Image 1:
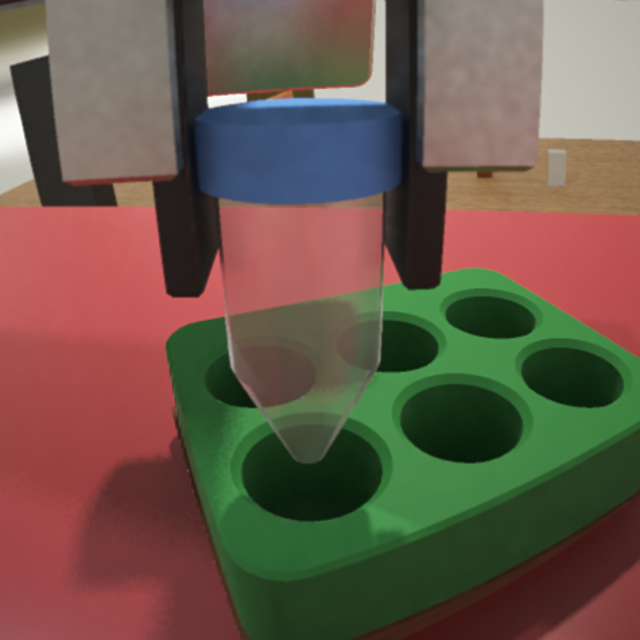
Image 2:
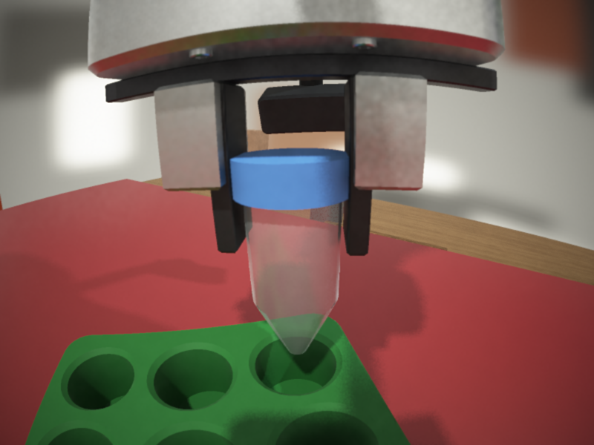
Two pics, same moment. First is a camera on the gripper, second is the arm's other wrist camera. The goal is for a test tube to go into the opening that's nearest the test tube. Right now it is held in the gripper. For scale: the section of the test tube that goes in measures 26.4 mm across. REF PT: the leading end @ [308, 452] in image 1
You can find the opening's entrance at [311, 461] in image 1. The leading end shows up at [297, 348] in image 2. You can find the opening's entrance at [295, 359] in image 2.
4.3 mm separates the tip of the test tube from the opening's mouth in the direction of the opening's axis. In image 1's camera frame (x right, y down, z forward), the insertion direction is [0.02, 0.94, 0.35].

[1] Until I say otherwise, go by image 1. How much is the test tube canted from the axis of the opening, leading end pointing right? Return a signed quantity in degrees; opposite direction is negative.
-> 0
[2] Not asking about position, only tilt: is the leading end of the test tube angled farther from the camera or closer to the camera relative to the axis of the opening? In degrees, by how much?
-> 0°
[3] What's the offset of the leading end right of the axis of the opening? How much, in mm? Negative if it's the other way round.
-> -1
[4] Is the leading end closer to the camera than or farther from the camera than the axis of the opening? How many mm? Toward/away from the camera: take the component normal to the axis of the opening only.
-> Closer, 2 mm
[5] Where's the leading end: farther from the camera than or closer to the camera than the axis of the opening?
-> Closer
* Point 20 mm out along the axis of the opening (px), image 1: [309, 385]
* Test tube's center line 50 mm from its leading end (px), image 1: [300, 210]
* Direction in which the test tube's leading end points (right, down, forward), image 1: [0.02, 0.94, 0.35]
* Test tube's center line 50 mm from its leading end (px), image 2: [292, 212]
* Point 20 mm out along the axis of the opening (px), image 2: [293, 316]
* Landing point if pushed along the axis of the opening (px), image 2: [297, 356]
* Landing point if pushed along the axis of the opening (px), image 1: [308, 467]
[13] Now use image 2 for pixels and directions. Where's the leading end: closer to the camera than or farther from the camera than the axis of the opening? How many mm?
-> Farther, 2 mm
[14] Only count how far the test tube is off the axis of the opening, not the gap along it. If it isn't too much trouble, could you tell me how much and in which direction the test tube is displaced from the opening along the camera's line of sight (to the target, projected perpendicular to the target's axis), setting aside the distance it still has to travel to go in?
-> 2 mm away from the camera
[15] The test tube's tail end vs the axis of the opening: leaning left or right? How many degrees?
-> 0°
